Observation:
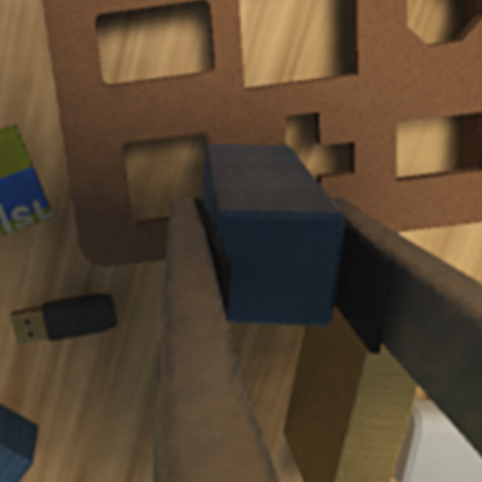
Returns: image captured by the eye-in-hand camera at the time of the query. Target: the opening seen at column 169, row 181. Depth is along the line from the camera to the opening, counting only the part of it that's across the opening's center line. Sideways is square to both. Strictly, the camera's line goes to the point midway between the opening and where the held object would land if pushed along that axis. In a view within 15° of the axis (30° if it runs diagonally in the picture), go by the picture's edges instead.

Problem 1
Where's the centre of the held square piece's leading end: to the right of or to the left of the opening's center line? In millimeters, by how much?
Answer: right, 19.1 mm
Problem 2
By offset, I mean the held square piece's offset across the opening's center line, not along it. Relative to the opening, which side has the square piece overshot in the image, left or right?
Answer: Right
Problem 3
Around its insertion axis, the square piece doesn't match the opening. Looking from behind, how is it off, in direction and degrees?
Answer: Clockwise by 8°
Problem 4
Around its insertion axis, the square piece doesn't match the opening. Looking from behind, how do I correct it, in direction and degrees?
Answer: Counter-clockwise by 8°
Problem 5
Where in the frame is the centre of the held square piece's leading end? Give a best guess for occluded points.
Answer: (244, 184)
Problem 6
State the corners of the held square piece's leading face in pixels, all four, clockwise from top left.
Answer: (208, 146), (286, 148), (279, 221), (204, 219)
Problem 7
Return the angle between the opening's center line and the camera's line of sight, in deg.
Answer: 15 degrees
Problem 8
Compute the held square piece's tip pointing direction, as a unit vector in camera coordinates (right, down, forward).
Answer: [0.10, -0.34, 0.93]
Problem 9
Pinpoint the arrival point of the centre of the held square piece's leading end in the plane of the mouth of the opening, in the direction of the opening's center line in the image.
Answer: (240, 178)
